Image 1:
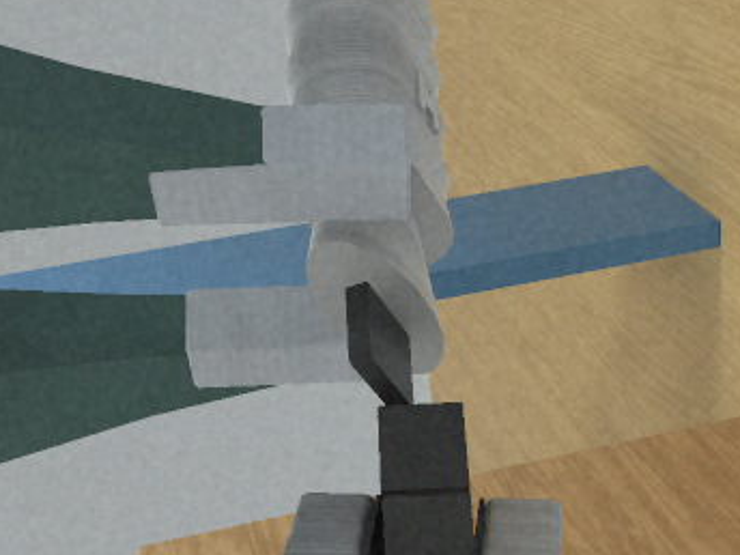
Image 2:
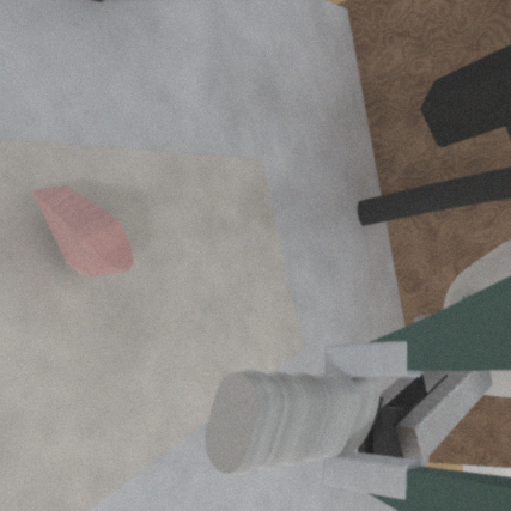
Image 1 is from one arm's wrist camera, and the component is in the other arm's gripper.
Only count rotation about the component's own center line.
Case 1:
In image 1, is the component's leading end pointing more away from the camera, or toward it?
Toward
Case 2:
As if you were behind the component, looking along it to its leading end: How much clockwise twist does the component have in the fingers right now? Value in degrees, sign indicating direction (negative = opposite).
+23
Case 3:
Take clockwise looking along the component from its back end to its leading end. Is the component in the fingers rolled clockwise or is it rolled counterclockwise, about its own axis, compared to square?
Clockwise
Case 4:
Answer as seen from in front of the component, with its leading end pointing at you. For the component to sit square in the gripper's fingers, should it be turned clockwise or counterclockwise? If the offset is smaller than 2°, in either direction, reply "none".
Clockwise
